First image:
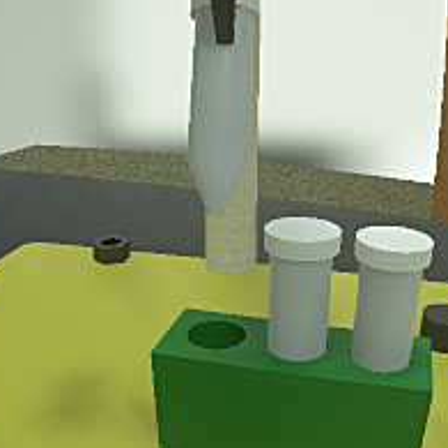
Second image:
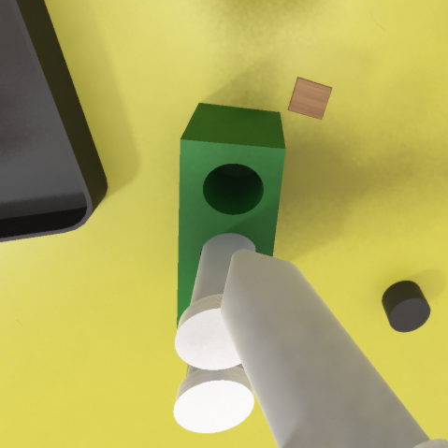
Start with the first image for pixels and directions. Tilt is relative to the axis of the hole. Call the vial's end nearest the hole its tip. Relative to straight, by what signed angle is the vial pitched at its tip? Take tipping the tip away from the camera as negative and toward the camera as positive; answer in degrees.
+19°
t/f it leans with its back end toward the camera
false
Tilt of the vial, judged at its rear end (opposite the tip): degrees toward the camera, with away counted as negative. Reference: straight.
-19°
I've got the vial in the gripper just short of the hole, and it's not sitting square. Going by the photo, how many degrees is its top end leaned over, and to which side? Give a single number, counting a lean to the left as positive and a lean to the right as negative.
-2°
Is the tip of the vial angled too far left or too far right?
Too far left
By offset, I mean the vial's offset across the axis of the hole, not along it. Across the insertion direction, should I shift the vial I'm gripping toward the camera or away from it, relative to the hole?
I should shift it toward the camera.
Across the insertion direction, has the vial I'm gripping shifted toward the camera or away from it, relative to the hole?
It has shifted away from the camera.
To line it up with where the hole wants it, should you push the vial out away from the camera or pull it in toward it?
Pull in
